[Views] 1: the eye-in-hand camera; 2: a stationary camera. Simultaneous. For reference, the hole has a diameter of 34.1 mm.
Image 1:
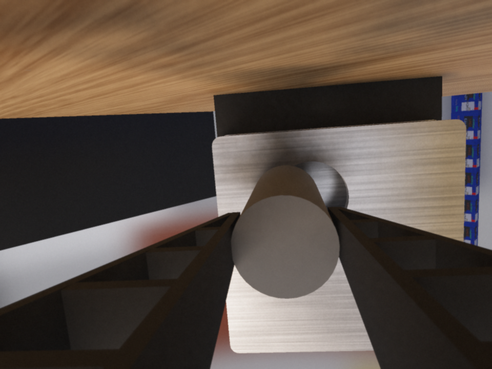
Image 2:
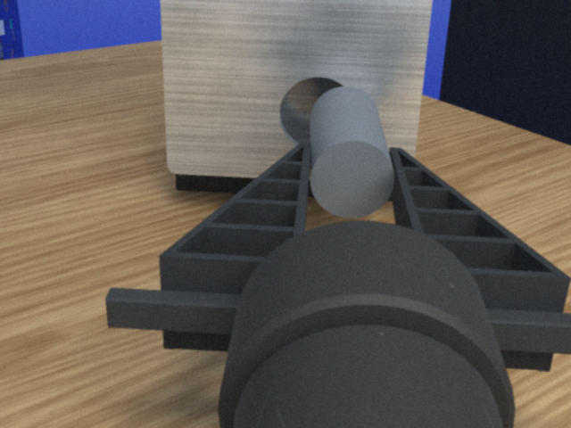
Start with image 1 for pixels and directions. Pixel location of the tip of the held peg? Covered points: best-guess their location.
[285, 197]

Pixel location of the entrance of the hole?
[311, 198]

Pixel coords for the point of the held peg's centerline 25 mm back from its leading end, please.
[285, 210]

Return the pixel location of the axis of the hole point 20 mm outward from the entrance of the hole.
[315, 208]

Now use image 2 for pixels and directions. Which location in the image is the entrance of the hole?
[318, 115]

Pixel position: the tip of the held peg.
[344, 119]

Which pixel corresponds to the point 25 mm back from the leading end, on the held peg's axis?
[347, 139]

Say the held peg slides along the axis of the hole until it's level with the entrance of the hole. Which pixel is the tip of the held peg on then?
[344, 119]

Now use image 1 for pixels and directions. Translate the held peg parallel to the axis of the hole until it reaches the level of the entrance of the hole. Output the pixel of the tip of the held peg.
[285, 197]

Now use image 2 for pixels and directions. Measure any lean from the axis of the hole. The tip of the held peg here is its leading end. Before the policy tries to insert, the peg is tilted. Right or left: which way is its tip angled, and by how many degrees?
Left, 1.6 degrees

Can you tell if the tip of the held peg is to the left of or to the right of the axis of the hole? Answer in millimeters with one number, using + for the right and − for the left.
+11.5

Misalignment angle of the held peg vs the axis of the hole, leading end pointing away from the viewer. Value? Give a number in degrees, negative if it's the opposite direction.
-0.1

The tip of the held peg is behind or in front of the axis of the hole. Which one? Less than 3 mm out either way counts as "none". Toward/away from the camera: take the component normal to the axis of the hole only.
none
